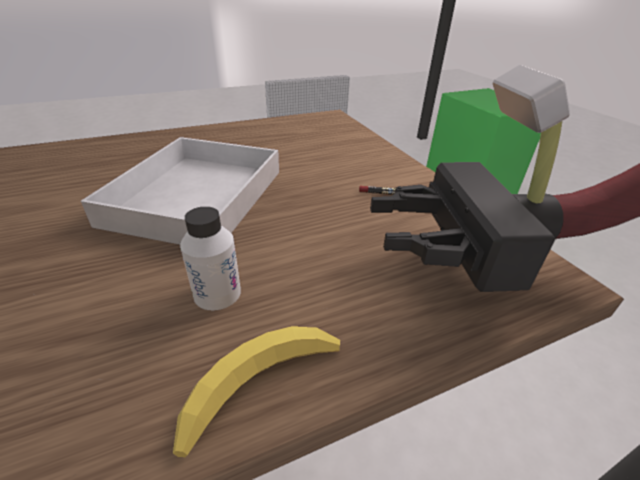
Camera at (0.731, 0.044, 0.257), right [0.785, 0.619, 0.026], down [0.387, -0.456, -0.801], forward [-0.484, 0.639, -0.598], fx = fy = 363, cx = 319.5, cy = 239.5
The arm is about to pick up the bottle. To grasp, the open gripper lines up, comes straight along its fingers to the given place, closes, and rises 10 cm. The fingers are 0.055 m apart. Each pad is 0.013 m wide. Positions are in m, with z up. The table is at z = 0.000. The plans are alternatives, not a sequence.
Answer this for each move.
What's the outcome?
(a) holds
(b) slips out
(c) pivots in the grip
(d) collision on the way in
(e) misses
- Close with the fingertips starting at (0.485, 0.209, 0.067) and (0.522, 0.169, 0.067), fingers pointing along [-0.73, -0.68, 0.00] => a
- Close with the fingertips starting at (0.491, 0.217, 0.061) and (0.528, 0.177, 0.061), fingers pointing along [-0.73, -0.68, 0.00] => b
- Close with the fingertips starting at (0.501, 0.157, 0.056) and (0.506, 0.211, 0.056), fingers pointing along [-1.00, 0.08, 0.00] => a
